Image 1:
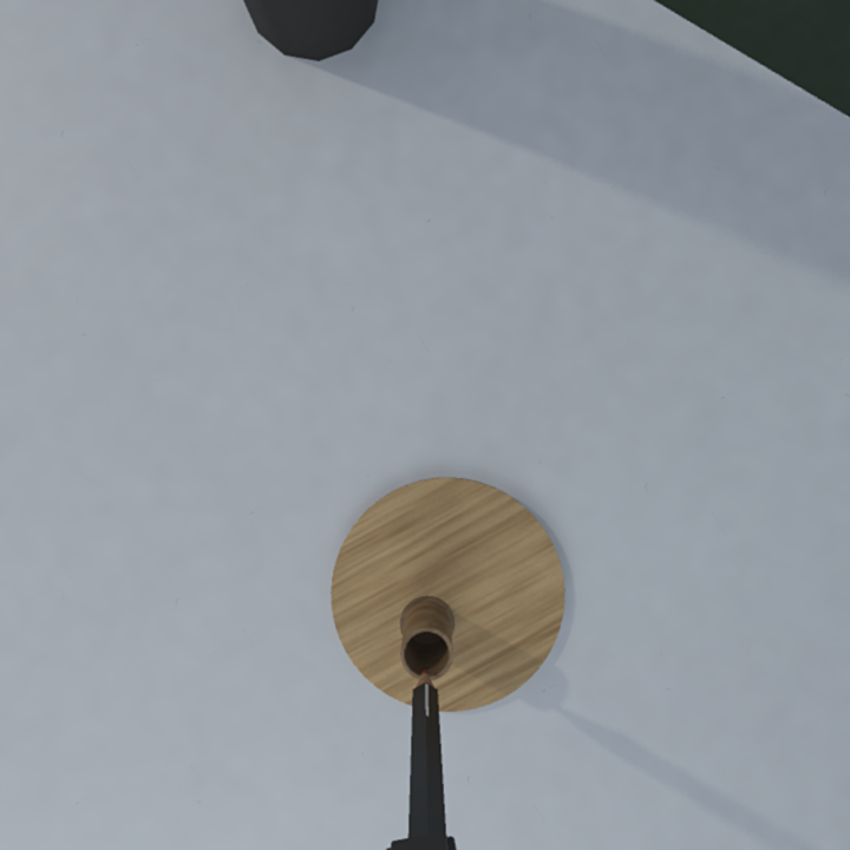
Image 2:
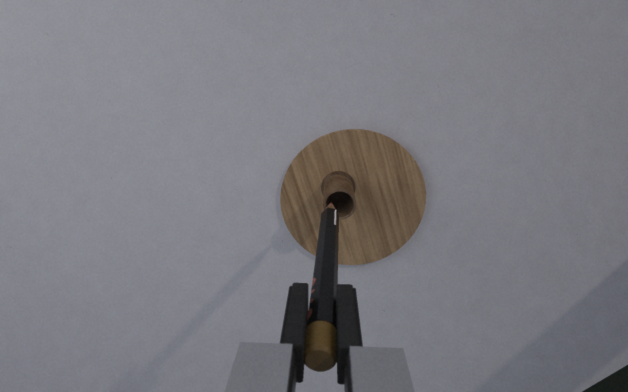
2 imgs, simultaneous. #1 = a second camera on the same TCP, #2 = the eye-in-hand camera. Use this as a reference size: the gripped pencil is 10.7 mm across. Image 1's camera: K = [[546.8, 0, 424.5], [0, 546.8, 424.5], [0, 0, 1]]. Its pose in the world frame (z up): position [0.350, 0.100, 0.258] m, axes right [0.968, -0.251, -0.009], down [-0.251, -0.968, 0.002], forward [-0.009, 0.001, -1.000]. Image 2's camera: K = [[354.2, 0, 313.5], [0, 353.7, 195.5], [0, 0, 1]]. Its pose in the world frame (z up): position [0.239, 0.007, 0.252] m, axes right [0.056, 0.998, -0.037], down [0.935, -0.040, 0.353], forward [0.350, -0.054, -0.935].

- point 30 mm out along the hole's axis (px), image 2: (341, 224)
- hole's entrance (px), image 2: (339, 204)
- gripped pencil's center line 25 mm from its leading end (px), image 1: (425, 705)
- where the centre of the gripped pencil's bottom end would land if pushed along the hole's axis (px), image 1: (424, 668)
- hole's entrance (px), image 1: (426, 654)
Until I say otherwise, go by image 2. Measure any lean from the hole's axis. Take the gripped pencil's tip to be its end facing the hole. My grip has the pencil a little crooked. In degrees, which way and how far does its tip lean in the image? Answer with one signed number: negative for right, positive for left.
-2.1°
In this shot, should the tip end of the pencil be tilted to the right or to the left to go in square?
It should be tilted to the left.
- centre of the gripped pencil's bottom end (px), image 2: (331, 203)
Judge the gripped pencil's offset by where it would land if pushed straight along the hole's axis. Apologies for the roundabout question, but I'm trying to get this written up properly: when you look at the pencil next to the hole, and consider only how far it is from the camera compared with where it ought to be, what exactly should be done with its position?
Move it farther from the camera
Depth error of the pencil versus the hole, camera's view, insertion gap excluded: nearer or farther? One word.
nearer
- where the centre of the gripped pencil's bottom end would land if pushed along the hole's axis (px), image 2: (331, 201)
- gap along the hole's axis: 2.1 mm
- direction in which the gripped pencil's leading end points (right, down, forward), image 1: [-0.01, -0.04, 1.00]
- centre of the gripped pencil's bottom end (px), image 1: (424, 671)
